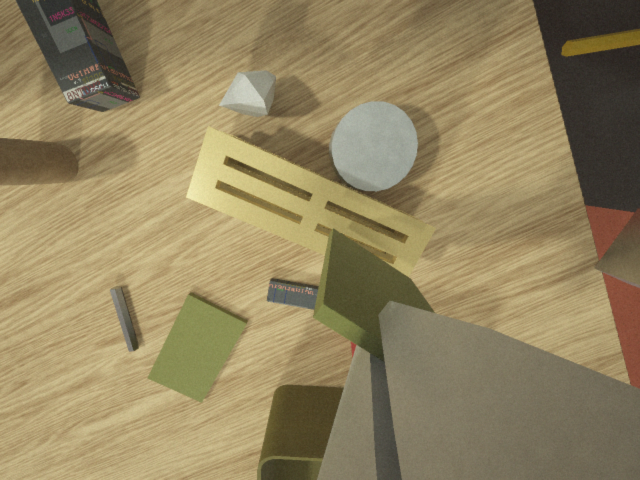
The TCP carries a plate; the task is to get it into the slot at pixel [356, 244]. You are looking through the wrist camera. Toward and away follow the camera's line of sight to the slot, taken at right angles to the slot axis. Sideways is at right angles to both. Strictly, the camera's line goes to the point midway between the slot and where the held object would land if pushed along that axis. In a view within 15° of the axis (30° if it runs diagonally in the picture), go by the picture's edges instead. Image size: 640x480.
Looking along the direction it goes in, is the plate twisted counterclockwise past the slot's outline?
No.
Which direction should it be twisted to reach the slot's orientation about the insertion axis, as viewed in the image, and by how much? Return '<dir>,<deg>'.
counterclockwise,9
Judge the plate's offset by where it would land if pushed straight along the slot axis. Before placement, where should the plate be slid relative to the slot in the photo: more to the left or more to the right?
It should be slid more to the left.
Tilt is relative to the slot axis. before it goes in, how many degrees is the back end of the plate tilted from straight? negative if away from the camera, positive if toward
+3°
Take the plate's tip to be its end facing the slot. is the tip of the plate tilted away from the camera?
yes
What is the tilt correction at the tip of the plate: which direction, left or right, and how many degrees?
Left, 2°
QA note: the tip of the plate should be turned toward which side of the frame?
Left
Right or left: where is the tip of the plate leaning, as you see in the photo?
right
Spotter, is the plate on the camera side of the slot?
No
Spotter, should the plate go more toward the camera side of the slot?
Yes
